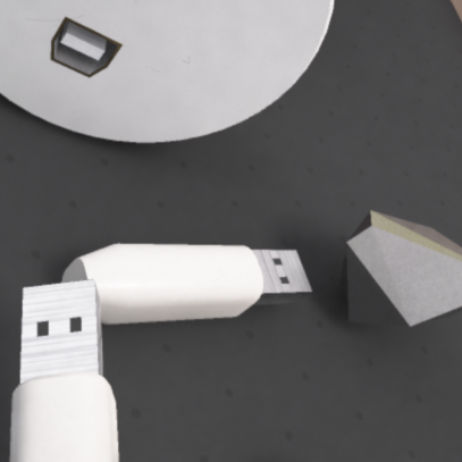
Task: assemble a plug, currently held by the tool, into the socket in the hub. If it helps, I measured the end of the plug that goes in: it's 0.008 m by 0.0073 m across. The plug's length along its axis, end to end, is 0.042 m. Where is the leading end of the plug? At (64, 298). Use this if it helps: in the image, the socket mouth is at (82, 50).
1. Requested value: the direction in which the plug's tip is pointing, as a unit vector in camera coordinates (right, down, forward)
[-0.13, -0.77, 0.62]
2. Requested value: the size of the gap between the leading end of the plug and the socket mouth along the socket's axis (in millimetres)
43.0 mm
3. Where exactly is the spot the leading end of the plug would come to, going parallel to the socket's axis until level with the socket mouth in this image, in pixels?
(104, 59)
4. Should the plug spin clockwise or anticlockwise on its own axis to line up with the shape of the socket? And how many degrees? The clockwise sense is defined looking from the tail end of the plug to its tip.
clockwise, 33.9°
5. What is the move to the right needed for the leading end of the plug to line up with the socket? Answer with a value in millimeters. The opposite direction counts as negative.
-3.5
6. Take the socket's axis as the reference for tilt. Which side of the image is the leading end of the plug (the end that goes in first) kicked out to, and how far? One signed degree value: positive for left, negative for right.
8.3°
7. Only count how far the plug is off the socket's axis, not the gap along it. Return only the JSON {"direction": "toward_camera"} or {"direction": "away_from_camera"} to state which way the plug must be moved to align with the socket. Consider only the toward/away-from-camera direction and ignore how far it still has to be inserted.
{"direction": "toward_camera"}
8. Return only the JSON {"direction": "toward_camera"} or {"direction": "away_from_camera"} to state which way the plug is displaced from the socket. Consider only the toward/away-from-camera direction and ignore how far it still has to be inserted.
{"direction": "away_from_camera"}
